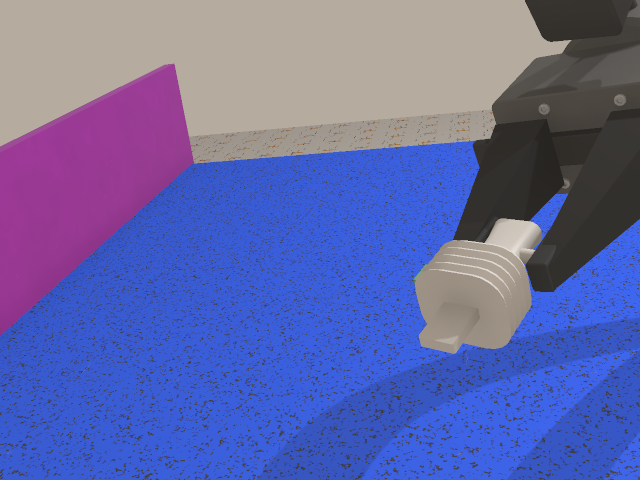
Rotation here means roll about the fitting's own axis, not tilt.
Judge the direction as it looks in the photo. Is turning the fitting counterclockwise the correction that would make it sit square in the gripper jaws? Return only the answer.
Yes
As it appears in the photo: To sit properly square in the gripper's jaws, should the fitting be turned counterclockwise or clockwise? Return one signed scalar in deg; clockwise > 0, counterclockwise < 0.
-8
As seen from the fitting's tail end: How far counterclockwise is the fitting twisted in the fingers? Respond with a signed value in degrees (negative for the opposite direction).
8
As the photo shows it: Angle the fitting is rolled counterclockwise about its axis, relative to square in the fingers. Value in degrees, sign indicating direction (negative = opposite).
-8
